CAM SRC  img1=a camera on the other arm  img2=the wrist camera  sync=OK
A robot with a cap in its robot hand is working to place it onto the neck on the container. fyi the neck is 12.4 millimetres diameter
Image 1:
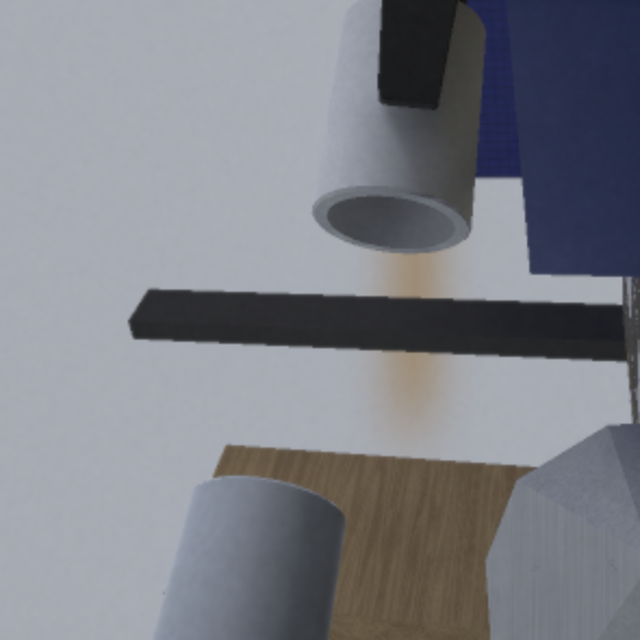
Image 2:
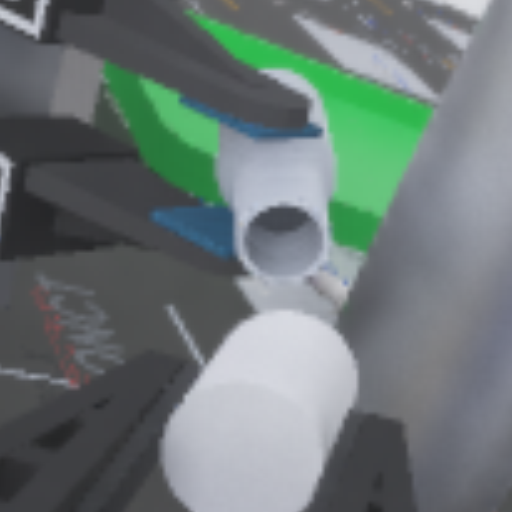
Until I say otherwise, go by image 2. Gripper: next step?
Tilt the cap's rear end 12 deg right and 5 deg to the far side, pivoting on its leading end. Shift the cap 1.0 mm right and 6.0 mm to the near side. Then guide it straight on.

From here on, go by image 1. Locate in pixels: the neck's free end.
[269, 507]

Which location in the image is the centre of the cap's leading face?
[390, 224]

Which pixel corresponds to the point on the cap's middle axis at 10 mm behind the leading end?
[401, 137]

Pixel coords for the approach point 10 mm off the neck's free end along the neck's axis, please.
[293, 390]

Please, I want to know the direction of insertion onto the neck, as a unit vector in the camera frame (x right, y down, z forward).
[-0.14, 0.73, -0.67]

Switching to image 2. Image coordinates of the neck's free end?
[283, 241]

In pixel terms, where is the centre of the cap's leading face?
[287, 376]

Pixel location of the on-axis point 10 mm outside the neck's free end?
[286, 268]

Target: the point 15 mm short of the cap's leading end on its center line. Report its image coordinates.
[260, 425]

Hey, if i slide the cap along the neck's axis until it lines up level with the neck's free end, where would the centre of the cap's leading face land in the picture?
[280, 284]

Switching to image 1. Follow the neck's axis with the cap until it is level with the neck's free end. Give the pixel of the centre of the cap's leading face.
[344, 523]
